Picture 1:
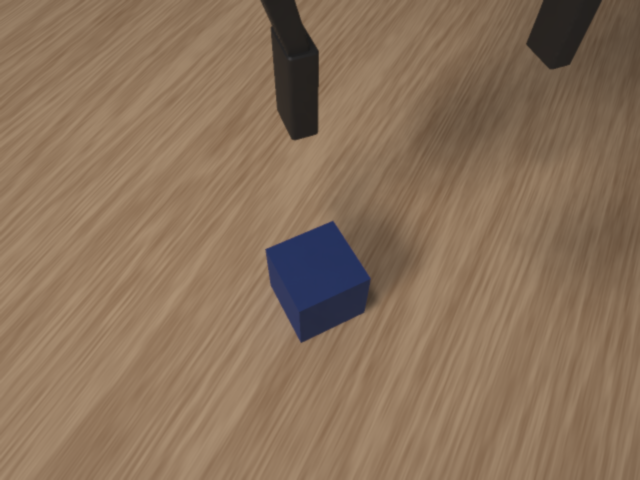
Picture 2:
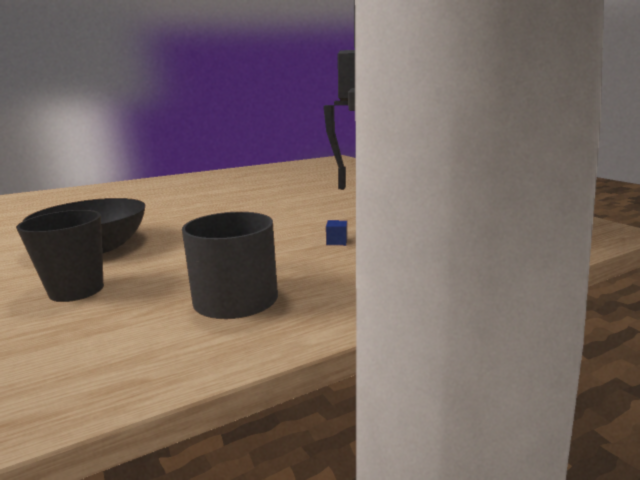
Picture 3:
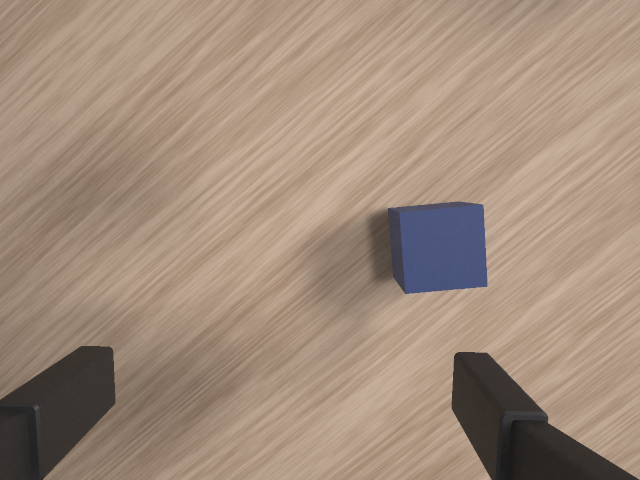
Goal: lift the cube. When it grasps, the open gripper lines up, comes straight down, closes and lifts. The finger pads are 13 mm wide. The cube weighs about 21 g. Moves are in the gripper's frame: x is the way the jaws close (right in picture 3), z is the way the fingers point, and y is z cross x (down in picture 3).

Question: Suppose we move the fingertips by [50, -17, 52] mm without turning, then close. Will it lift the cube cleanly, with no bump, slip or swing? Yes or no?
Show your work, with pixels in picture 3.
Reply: Open fingertips: [314, 274] and [551, 277]
Their height above the table: 20 mm
Way in: clear.
The fingers overlap it by 9 mm from their tips.
Width at the pads: 28 mm
Once gripped, the pads press on it head-on.
Weight: about 21 g
Center of mass: [433, 244], 11 mm horizontally from the middle of where it's gripped
The pads can hold that.
Answer: Yes
